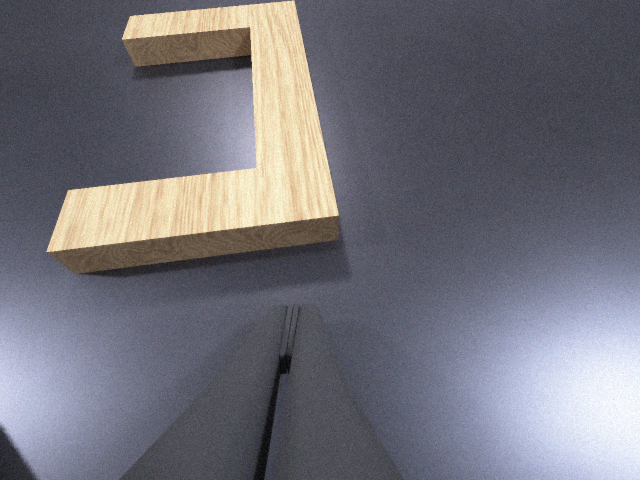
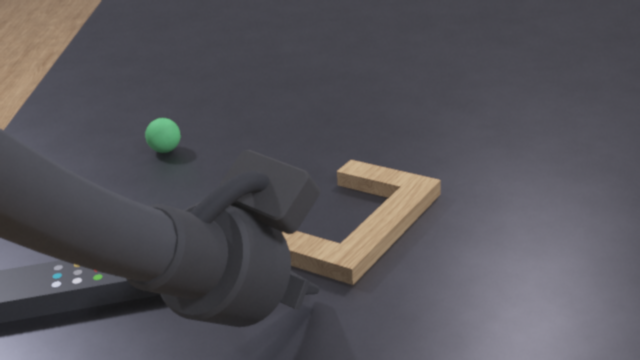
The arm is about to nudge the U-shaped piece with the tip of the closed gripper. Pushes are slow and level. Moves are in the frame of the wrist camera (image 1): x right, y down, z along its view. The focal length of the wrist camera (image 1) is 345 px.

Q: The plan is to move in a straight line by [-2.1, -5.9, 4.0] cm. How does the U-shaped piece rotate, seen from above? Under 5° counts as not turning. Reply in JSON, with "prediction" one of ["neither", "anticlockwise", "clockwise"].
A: {"prediction": "neither"}

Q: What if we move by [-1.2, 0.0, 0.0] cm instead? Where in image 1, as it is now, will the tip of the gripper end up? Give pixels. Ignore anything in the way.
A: [254, 311]

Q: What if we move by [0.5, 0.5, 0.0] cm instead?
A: [311, 327]

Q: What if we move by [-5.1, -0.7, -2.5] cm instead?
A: [67, 302]

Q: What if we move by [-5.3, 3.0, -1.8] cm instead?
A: [78, 444]
